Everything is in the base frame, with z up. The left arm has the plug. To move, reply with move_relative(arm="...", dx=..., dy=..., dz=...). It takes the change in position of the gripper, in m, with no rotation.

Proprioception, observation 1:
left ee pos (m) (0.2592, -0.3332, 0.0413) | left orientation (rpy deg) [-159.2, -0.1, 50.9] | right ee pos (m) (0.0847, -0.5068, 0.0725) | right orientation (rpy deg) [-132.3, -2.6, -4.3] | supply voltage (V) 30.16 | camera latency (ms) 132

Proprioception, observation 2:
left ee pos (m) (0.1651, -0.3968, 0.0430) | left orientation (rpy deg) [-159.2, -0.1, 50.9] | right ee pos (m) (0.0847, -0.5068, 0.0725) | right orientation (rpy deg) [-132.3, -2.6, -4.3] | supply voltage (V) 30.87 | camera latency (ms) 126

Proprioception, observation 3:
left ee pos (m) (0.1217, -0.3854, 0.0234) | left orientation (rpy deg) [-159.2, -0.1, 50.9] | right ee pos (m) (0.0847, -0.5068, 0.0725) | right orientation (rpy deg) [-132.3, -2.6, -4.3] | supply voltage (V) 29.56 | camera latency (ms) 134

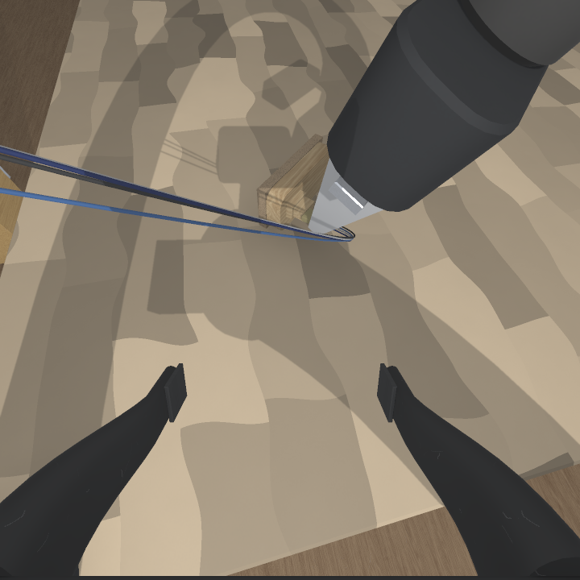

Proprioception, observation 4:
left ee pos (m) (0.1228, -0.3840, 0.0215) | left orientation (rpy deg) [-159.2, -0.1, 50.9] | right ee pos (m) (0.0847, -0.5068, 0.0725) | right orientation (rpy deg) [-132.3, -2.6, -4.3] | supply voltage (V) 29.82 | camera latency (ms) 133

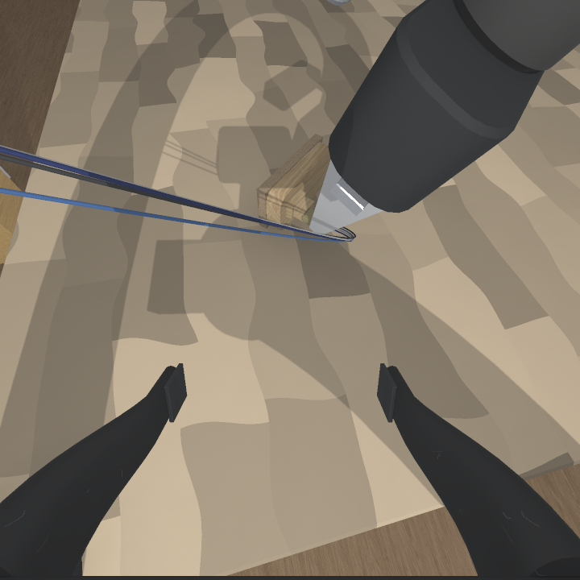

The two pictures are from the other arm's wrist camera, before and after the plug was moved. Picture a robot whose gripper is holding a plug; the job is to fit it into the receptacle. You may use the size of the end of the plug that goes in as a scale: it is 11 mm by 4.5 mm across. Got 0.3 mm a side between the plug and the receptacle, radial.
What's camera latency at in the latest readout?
133 ms
